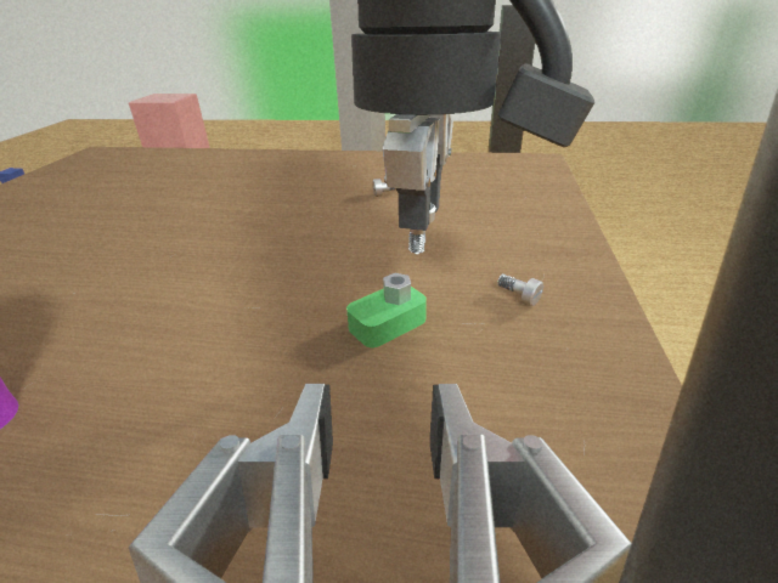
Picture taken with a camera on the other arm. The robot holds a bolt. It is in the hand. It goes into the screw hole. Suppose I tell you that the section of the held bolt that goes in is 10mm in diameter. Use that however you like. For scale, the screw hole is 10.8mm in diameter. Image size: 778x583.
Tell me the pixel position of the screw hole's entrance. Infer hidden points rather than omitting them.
x=396, y=280

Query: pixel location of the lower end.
x=416, y=249

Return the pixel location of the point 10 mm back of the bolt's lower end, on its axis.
x=417, y=235

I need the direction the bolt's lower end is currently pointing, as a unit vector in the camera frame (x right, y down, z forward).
[-0.02, 0.82, 0.57]

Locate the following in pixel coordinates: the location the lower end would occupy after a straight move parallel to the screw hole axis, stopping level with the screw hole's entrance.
x=415, y=285

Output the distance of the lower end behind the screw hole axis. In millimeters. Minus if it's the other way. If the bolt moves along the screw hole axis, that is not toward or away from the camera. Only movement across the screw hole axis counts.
-7

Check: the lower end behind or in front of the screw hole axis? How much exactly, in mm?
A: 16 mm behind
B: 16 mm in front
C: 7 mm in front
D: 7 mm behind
C

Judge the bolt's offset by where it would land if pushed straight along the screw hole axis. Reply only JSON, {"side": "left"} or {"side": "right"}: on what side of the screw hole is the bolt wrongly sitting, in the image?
{"side": "right"}

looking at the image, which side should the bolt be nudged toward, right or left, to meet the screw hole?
left
